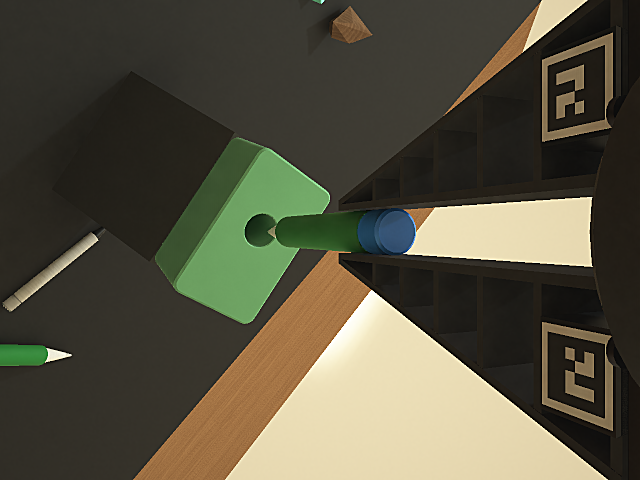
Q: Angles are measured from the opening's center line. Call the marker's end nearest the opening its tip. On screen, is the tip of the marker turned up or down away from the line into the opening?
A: down

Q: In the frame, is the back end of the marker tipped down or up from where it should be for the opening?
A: up

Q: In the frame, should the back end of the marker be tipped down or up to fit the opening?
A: down

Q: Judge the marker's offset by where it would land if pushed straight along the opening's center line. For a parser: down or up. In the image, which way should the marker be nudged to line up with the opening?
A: down

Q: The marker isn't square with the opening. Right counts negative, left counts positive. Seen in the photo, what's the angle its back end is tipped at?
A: 4.8°
